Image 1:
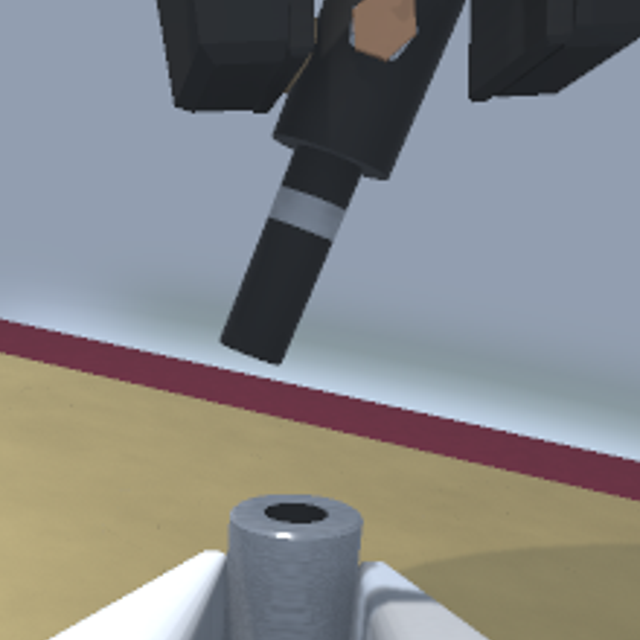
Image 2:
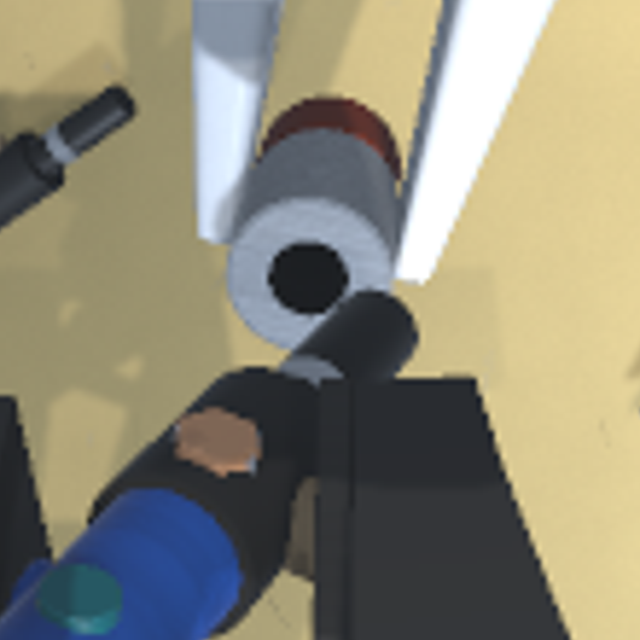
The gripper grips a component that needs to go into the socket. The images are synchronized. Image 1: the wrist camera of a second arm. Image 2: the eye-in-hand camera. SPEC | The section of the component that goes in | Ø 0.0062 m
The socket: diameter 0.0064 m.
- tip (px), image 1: (249, 354)
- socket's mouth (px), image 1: (295, 512)
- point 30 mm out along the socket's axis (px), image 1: (322, 188)
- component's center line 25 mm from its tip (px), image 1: (370, 57)
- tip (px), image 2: (378, 327)
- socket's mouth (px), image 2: (308, 278)
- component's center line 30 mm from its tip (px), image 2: (174, 551)
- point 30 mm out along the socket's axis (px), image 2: (276, 456)
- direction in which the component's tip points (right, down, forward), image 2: [0.43, -0.37, 0.82]
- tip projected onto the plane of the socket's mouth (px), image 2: (385, 243)
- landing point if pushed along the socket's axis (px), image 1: (239, 523)

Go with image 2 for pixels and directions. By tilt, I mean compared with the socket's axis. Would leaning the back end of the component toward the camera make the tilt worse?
No

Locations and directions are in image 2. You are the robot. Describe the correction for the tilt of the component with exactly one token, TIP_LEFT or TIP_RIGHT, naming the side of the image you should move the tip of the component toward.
TIP_LEFT

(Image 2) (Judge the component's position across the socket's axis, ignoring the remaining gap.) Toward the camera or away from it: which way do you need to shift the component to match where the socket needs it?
Away

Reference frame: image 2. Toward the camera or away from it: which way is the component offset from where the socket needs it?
Toward
